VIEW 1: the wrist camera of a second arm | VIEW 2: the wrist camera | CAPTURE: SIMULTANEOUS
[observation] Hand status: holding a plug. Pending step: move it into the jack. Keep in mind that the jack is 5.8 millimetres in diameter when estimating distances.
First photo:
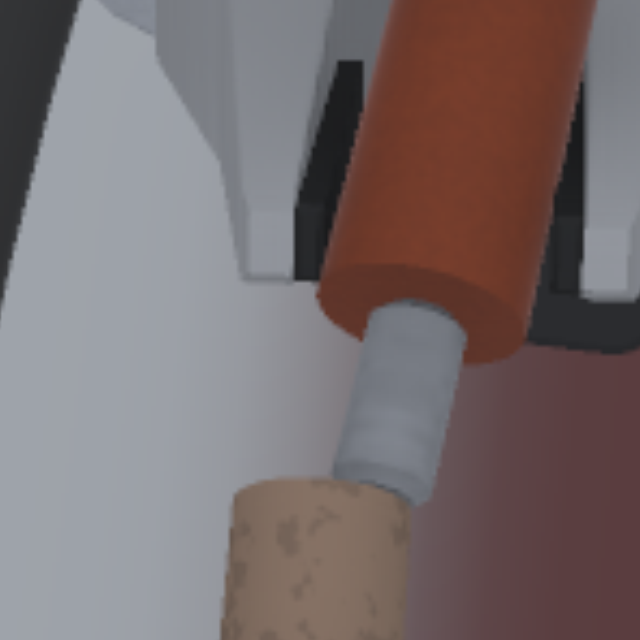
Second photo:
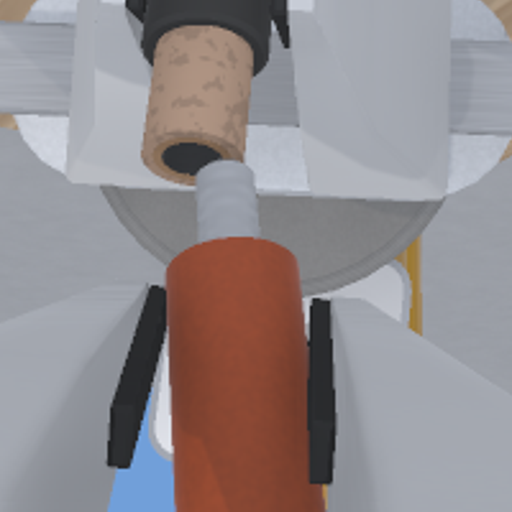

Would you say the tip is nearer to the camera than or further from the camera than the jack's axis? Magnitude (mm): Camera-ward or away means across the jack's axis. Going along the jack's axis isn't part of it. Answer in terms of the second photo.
1 mm further
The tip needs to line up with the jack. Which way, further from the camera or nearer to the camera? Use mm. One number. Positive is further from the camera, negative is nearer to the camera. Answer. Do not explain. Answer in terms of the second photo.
-1
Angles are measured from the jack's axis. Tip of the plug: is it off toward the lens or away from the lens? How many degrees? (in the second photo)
Away from the lens, 4°
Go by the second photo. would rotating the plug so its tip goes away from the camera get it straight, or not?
no
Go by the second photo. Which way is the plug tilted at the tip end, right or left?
Left
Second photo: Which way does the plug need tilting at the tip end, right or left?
Right
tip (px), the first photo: (378, 497)
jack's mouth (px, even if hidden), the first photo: (322, 507)
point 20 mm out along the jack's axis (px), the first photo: (348, 172)
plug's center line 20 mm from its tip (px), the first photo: (453, 176)
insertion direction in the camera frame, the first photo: [-0.07, 0.89, -0.44]
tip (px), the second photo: (224, 170)
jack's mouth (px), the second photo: (192, 159)
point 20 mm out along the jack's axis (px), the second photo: (169, 360)
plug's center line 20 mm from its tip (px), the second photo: (239, 366)
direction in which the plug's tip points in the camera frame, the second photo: [-0.08, -0.71, 0.70]
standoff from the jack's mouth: 0 mm
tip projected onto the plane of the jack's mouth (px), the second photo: (224, 166)
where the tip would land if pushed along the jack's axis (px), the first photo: (377, 505)
